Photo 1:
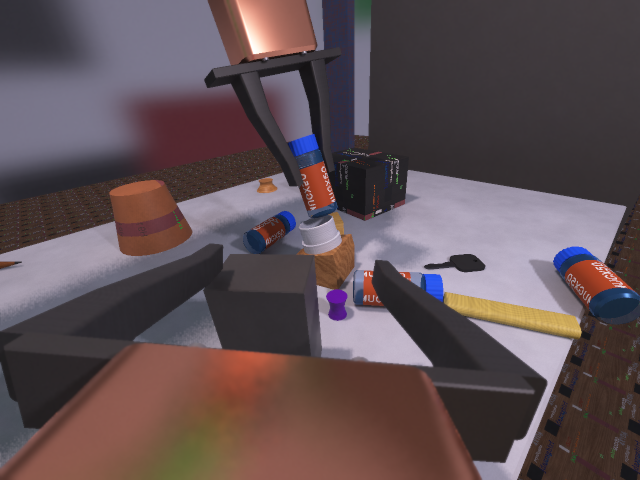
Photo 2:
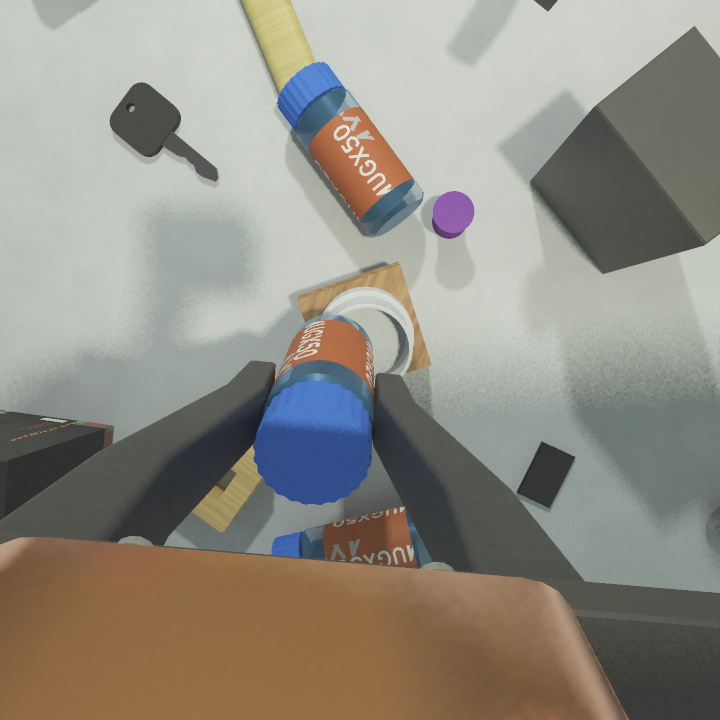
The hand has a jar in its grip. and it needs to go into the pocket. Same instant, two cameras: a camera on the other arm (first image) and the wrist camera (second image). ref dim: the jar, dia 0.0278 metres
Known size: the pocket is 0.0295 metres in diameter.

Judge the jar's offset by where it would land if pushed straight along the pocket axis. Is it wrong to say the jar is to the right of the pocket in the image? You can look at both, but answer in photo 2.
Yes

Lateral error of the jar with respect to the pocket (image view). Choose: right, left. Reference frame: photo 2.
Left

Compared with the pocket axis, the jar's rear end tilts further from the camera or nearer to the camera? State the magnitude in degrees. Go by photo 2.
Further, 4°

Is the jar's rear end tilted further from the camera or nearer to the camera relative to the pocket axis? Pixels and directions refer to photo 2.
Further

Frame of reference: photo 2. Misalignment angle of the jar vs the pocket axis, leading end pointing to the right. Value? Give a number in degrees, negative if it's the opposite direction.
1

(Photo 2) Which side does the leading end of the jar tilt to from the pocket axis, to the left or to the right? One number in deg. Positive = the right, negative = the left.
1
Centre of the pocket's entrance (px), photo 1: (315, 221)
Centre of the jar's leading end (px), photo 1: (323, 213)
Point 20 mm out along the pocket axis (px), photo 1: (308, 200)
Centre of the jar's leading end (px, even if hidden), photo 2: (332, 352)
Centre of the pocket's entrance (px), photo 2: (366, 350)
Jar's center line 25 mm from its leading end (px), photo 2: (326, 381)
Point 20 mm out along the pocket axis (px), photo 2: (367, 368)
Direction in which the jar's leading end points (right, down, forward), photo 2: [0.02, -0.36, 0.93]
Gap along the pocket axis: 3.1 mm
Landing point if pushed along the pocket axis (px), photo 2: (332, 349)
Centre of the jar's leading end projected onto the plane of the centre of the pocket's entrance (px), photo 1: (324, 216)
